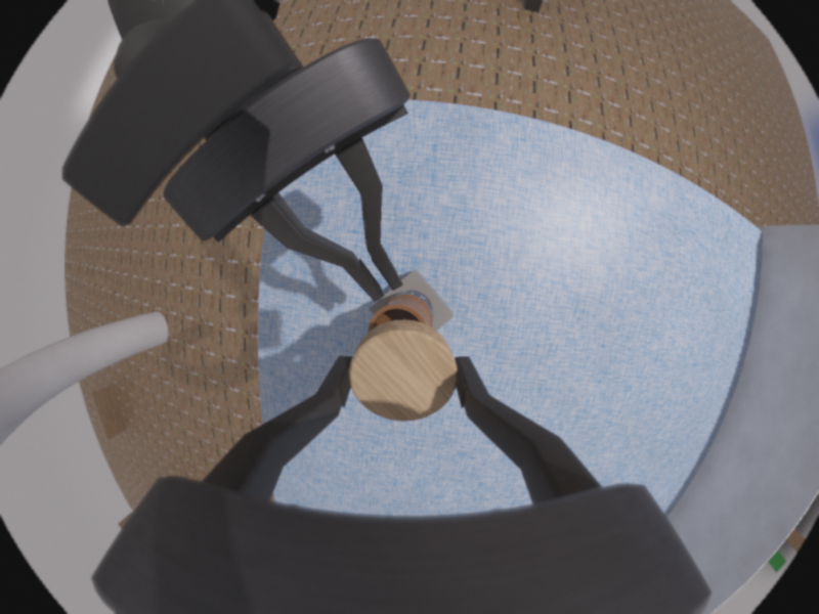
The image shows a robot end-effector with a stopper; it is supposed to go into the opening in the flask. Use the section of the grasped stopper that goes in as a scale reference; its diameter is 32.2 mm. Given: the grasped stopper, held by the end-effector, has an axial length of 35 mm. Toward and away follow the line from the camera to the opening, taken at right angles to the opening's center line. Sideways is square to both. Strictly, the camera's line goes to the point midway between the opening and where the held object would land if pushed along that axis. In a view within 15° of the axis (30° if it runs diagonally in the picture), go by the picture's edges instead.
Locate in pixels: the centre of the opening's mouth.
(397, 334)
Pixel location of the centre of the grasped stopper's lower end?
(404, 345)
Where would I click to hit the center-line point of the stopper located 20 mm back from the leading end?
(403, 363)
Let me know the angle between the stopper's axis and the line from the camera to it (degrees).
25.3
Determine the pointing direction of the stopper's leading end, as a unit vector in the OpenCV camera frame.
[0.00, -0.30, 0.95]
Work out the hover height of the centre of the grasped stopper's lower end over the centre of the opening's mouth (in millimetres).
27.5
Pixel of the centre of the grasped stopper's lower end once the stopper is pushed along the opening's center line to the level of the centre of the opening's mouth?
(410, 332)
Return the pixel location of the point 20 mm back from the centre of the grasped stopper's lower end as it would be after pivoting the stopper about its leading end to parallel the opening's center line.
(398, 357)
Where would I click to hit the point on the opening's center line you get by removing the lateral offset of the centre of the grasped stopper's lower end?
(389, 347)
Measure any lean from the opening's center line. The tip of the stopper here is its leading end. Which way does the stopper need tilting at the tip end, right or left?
Right
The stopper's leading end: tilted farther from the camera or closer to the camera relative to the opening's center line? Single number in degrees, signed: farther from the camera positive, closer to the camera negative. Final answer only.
-4.8
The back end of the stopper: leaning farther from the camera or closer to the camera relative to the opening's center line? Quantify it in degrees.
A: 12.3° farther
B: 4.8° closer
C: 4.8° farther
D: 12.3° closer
C
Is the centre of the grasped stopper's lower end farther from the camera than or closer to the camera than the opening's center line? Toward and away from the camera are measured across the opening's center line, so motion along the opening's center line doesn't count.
closer
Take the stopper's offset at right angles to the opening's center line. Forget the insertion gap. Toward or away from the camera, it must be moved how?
Away from the camera
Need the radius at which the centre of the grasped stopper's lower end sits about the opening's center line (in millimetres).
8.4
